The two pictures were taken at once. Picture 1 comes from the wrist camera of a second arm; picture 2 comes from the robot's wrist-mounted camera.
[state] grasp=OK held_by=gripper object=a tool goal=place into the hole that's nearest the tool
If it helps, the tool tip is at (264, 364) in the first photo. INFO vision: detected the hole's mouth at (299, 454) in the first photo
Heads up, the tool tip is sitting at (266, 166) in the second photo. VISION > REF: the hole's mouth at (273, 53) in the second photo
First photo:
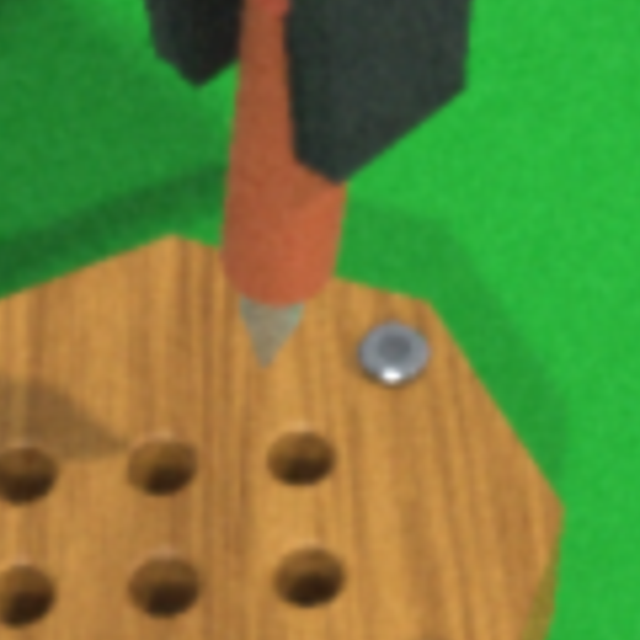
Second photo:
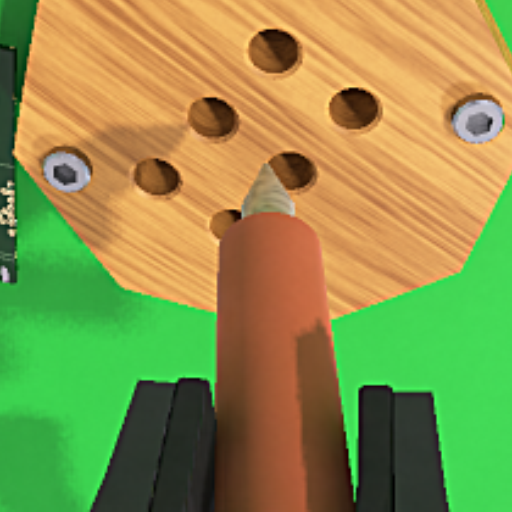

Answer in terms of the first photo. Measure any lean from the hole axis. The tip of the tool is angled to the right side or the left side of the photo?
It is angled to the left side.
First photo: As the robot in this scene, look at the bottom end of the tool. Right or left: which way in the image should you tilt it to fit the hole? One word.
right
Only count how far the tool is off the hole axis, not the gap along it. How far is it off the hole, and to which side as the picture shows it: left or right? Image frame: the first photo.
3.0 mm to the left
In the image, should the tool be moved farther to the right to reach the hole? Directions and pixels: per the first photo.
Yes
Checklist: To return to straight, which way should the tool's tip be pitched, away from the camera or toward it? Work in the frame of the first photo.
The tip should be pitched 2° toward the camera.
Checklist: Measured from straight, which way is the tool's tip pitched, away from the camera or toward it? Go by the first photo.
The tip is pitched 2° away from the camera.
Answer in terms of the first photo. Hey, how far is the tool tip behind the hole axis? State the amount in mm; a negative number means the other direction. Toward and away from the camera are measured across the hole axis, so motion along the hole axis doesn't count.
-3.0
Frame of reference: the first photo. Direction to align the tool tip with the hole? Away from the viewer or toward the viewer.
away
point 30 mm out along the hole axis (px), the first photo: (294, 251)
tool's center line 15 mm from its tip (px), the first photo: (277, 261)
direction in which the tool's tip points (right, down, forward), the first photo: [-0.11, 0.68, 0.73]
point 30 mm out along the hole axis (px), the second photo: (253, 202)
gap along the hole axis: 18.1 mm
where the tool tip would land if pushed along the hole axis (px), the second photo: (276, 82)
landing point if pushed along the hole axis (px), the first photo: (268, 482)
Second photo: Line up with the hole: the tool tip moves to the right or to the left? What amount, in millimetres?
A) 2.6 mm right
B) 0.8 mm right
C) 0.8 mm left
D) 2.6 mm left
C
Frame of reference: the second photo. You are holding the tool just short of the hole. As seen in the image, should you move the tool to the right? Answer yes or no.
No
